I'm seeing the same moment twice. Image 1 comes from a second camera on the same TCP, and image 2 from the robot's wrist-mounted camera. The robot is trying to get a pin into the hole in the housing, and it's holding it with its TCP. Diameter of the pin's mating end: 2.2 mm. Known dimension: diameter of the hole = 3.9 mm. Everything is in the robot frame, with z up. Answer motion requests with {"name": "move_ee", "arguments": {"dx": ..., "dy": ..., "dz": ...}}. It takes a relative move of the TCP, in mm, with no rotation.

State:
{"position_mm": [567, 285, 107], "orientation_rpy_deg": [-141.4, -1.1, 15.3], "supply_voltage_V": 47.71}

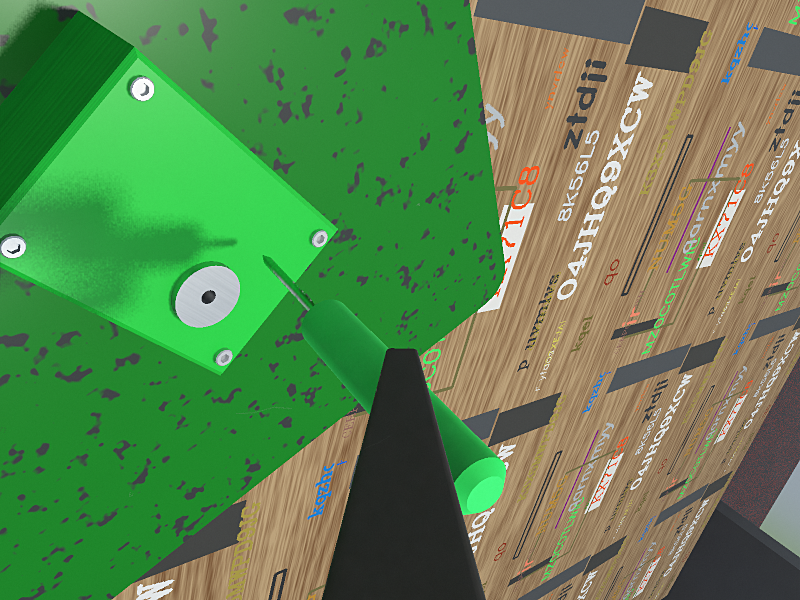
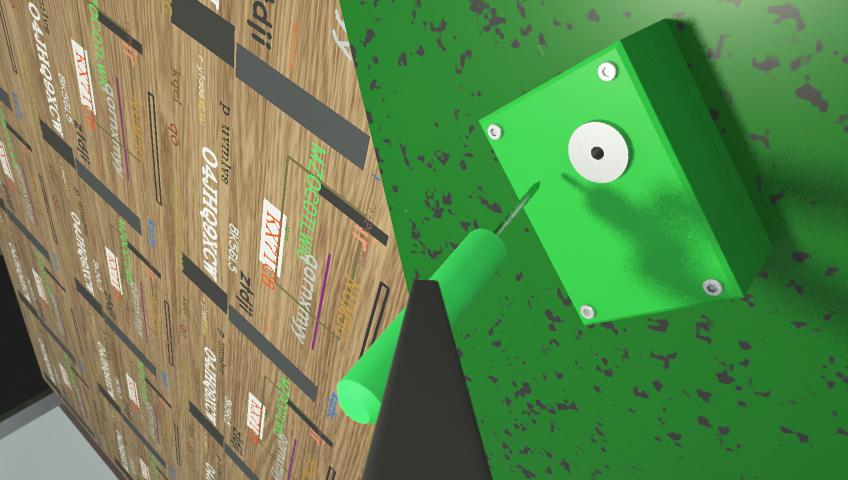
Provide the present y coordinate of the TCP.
285

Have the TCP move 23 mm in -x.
{"name": "move_ee", "arguments": {"dx": -23, "dy": 0, "dz": 0}}
